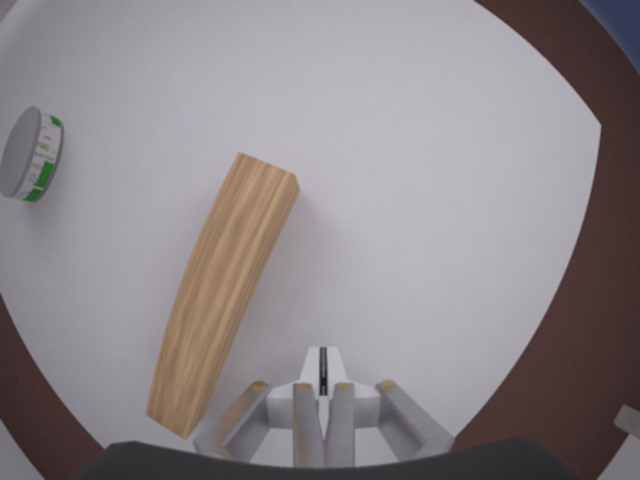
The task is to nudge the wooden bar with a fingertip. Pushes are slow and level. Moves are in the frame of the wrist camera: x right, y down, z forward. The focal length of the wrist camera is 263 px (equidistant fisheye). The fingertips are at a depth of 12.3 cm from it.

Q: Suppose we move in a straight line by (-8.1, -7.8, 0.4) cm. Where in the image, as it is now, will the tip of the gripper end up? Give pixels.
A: (173, 206)

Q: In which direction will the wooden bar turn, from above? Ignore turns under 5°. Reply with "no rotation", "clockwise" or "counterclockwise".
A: counterclockwise

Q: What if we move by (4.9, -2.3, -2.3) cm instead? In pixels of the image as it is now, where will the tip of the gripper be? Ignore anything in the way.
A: (439, 327)

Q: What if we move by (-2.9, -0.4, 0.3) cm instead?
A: (267, 348)

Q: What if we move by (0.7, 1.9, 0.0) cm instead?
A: (335, 389)
